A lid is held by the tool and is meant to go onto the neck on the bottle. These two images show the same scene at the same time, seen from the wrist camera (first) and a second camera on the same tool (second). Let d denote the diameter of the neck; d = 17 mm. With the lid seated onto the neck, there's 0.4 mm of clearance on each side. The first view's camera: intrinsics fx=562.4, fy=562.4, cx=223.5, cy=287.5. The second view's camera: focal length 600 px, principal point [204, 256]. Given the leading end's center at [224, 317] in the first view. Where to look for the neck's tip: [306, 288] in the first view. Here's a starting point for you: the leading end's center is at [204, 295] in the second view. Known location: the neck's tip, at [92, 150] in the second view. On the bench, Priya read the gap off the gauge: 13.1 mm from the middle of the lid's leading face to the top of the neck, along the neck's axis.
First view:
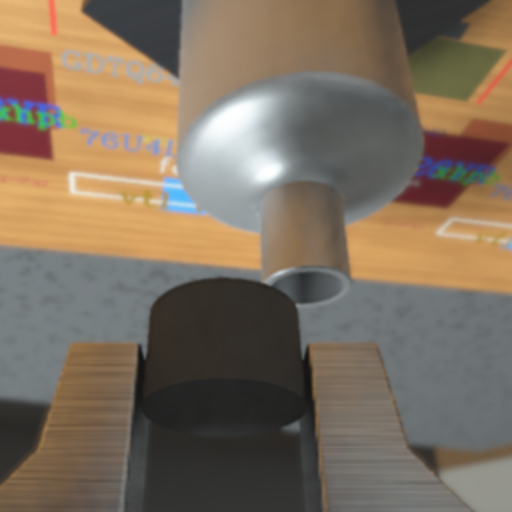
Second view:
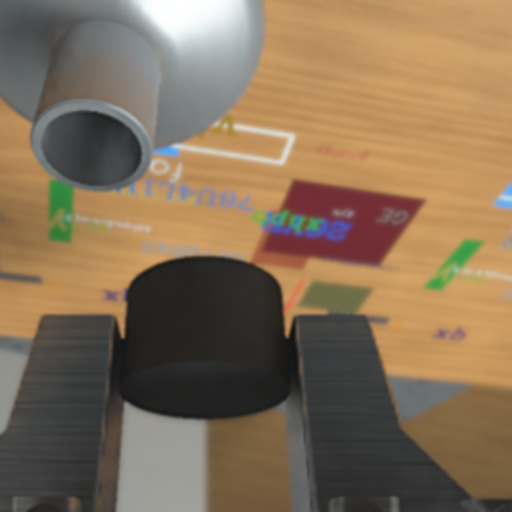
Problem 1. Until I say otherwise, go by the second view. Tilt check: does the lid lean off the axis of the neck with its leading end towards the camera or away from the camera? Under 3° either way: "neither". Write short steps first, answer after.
If it were straight, the lid would be seen about 55° from end-on
It's seen about 61° from end-on
Its tail end leans 61 - 55 = 6° away from the camera, so its leading end points towards the camera
Answer: towards
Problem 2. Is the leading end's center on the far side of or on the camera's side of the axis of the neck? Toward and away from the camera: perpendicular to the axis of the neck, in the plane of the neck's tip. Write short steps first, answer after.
The second view: leading end at [204, 295], neck at [92, 150]
The first view: leading end at [224, 317], neck at [306, 288]
Let g be the gap along the axis, d the offset away from the second view's camera, and s the offset to the right in the second view
s ≈ 17.7 mm
In the second view it looks 17.3 mm out along the axis: 0.68 g + 0.72 d - 0.11 s = 17.3
In the first view it looks 3.4 mm out along the axis: 0.9 g - 0.43 d - 0.13 s = 3.4
Solving: g = 13.2 mm, d = 14.3 mm
Answer: far side
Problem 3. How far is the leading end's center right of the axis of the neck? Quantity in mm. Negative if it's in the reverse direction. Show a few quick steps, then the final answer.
Leading end at [204, 295], neck at [92, 150]
Gap along the axis ≈ 13.1 mm
Pushed straight on, it lands at [205, 228]
Its miss has a component of 118.4 px right
Scale that way ≈ 6.71 px/mm
Offset = 118.4 / 6.71 = 17.6 mm
Answer: 17.6
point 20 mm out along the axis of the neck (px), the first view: [314, 391]
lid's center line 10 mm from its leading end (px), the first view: [224, 377]
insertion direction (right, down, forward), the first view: [0.00, -0.89, 0.45]
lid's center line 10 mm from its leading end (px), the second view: [204, 359]
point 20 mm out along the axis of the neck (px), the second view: [71, 264]
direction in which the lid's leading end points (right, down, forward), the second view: [0.00, -0.84, 0.54]
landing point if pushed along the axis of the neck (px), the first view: [223, 244]
